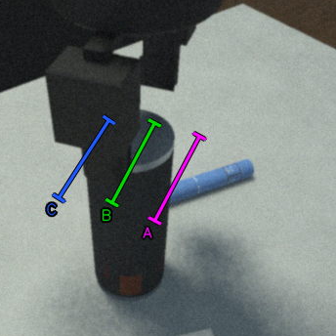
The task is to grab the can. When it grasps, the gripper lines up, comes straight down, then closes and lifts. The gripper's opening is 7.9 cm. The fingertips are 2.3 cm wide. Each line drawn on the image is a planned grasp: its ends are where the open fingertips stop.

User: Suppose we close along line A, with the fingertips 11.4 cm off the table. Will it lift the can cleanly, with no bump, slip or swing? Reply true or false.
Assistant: false
